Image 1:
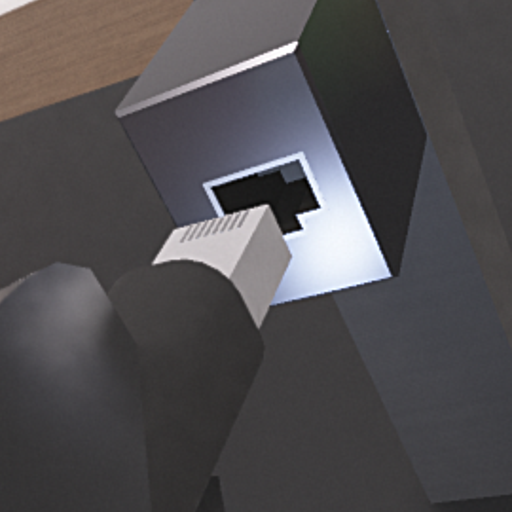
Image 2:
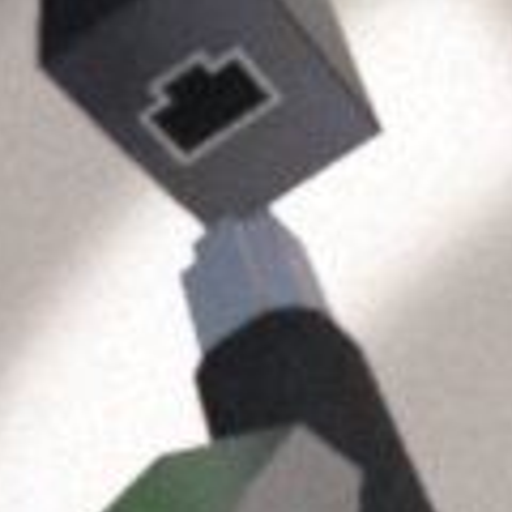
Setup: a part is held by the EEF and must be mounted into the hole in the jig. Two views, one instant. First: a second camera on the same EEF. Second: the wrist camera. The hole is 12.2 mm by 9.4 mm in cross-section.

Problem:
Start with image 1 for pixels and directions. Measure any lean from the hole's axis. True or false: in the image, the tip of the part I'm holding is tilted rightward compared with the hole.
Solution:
True
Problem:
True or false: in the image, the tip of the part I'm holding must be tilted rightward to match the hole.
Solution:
False
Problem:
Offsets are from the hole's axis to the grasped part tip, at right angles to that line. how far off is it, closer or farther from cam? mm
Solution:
closer, 5.1 mm
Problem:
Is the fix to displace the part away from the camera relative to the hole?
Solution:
Yes
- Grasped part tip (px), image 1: x=233, y=241
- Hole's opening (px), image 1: x=265, y=197
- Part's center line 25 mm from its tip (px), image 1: x=152, y=387
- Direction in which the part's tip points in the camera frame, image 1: [0.38, -0.60, 0.71]
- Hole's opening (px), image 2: x=209, y=107
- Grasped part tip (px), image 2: x=240, y=256
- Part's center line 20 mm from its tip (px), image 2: x=292, y=406
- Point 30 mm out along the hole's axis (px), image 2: x=253, y=301
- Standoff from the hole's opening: 18.4 mm
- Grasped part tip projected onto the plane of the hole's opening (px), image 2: x=216, y=145
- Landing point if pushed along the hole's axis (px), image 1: x=268, y=159
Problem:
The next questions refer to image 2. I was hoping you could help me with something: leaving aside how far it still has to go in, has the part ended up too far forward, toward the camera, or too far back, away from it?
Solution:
back
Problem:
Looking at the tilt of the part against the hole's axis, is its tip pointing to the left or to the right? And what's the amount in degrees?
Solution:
Left, 4 degrees
